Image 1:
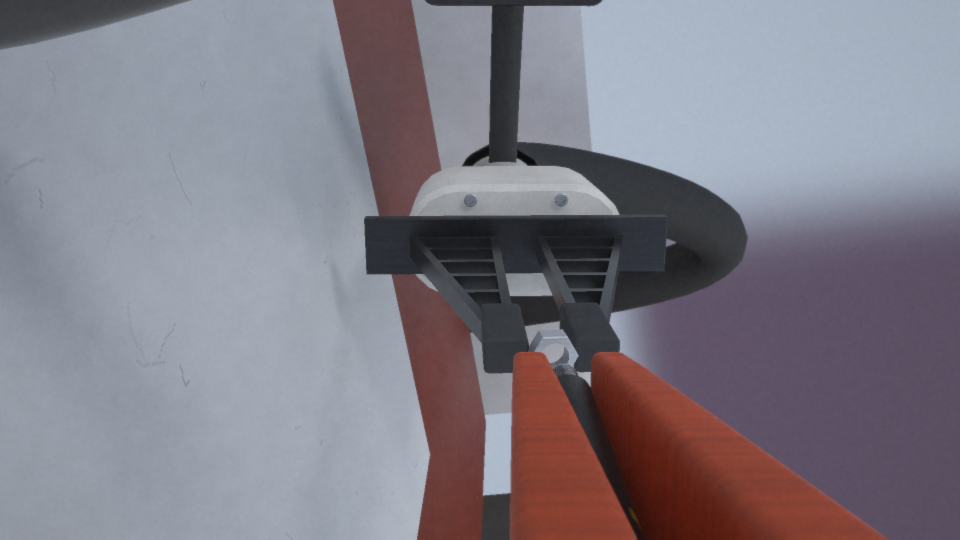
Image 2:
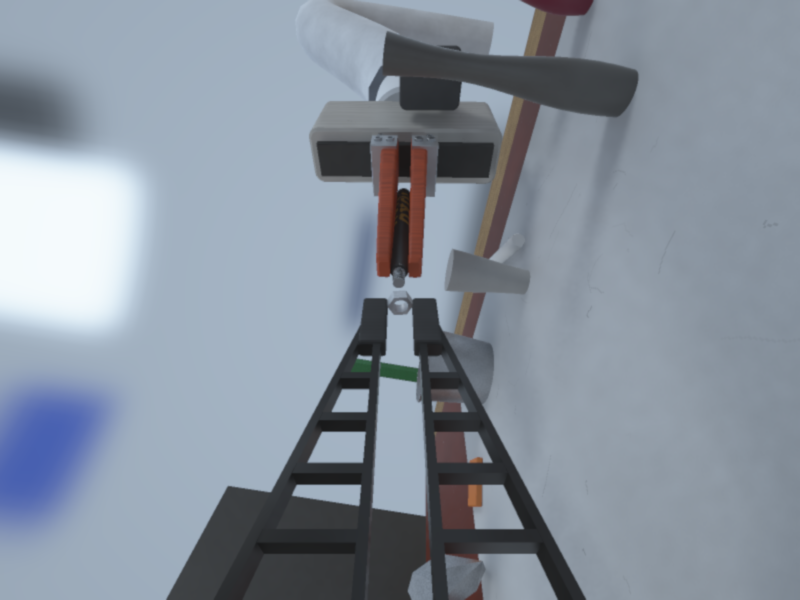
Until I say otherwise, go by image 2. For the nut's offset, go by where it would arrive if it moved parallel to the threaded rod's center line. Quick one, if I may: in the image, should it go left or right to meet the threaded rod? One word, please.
left
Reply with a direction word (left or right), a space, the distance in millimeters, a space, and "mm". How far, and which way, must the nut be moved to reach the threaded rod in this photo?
left 1 mm
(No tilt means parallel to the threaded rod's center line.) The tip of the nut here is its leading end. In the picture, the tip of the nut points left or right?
left
